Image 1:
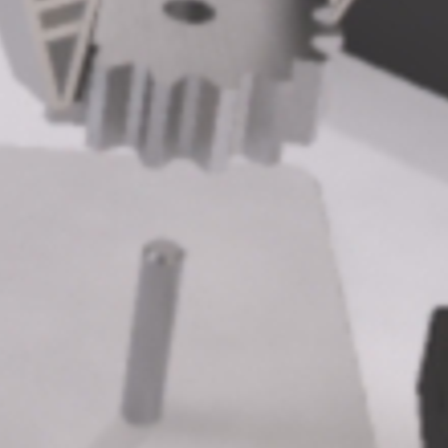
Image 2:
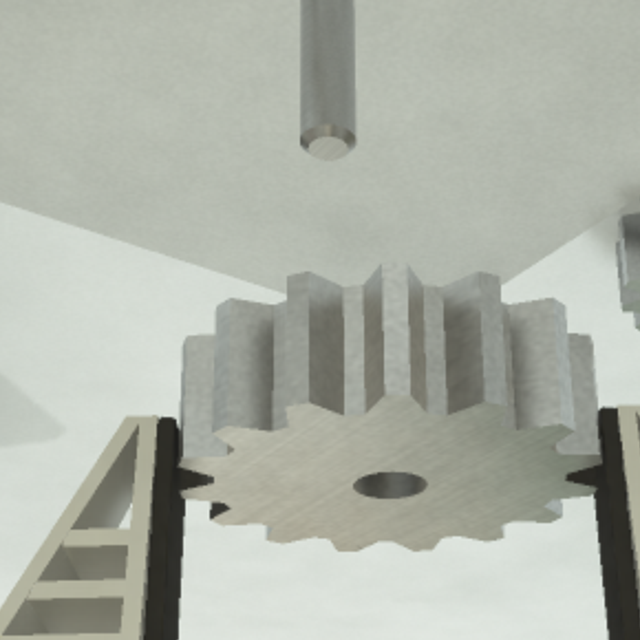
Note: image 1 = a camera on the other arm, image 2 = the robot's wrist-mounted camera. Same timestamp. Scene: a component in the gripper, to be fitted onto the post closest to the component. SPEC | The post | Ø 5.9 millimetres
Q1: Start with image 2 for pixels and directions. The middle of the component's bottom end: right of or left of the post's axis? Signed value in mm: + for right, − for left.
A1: 5.5

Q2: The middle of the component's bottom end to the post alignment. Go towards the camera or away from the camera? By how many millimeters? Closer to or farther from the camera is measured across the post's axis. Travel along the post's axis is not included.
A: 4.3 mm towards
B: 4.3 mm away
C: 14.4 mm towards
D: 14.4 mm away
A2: B

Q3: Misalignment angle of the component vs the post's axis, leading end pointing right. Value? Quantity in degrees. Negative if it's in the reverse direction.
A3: 0
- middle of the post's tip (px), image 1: x=164, y=247
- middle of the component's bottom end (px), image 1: x=177, y=93
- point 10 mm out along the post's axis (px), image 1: x=173, y=183
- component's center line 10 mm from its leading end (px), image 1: x=187, y=22
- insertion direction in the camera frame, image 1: [-0.11, 0.78, 0.62]
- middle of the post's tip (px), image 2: x=328, y=149
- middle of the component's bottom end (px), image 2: x=387, y=369
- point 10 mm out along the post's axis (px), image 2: x=328, y=232
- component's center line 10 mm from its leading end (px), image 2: x=389, y=468
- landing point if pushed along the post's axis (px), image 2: x=382, y=122
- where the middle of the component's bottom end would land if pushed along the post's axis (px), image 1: x=152, y=274
